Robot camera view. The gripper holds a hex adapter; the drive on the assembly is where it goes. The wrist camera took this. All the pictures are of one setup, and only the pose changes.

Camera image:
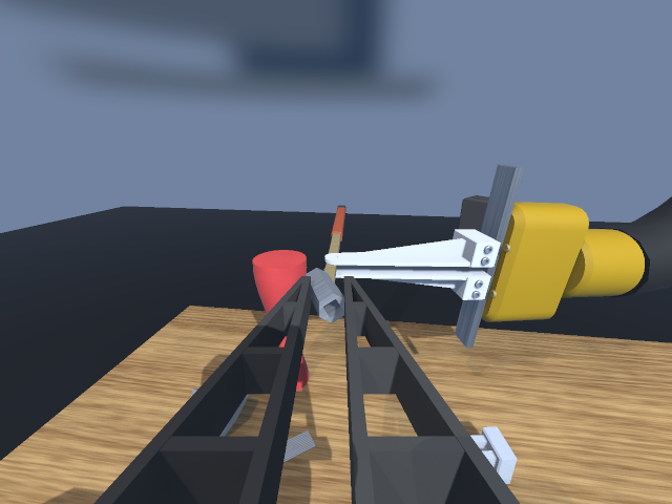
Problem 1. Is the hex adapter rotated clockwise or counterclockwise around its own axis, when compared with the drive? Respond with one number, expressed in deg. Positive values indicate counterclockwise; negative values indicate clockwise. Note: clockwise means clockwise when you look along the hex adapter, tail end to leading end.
27
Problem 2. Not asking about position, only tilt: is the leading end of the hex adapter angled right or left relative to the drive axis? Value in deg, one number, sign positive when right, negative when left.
-17
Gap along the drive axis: 2.5 mm

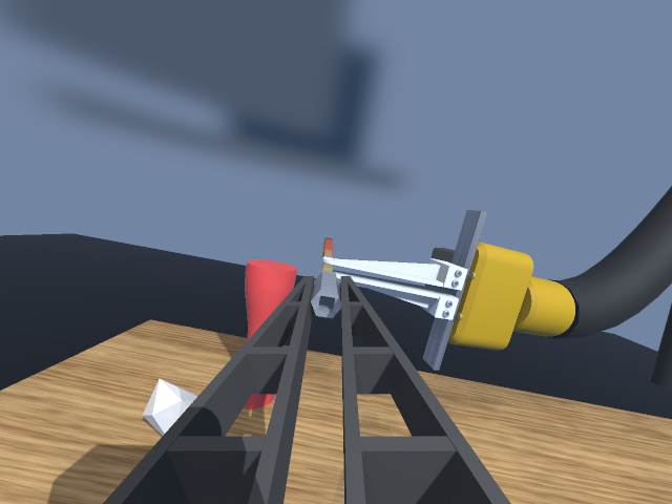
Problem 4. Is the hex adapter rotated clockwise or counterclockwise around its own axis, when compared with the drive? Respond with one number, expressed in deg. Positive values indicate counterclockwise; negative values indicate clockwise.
0
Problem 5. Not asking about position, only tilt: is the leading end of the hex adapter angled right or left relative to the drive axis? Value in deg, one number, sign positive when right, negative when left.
0
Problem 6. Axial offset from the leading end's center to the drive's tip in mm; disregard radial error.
Can't tell exactly from nearly end-on: roughly 15 to 35 mm. A side view would help.

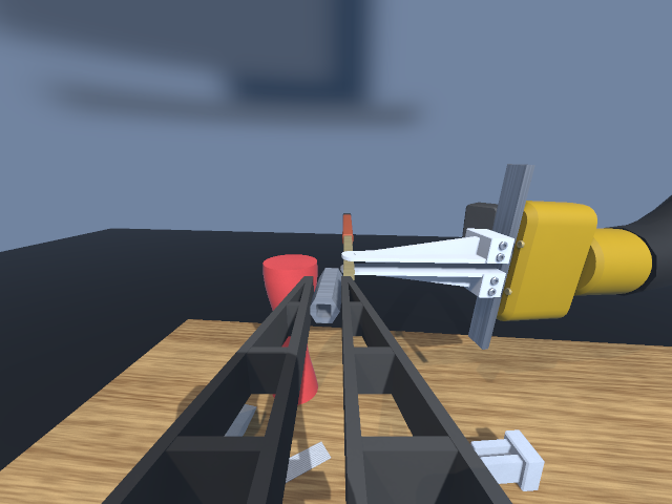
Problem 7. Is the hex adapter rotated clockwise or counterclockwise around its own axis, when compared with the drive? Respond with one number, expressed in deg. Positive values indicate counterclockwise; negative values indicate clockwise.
0
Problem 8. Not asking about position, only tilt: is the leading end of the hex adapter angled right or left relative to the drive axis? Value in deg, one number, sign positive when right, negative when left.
3
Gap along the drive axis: 0.5 mm

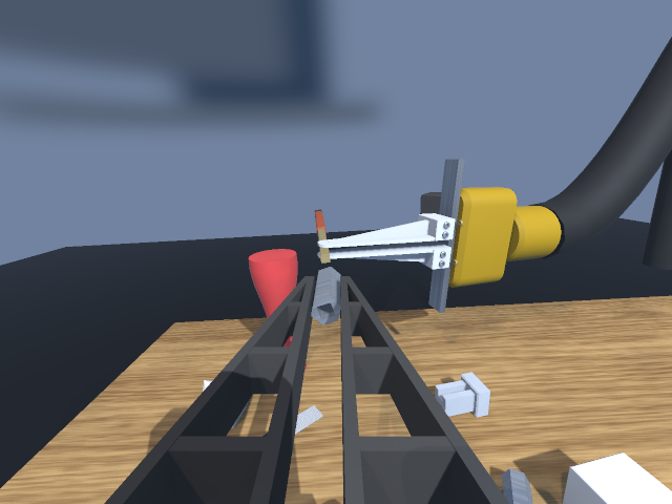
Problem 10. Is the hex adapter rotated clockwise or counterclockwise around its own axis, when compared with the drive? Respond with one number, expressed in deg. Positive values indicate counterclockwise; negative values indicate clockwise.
16
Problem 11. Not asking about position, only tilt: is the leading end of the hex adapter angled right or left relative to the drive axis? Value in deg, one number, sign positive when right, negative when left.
5
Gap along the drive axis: 37.7 mm
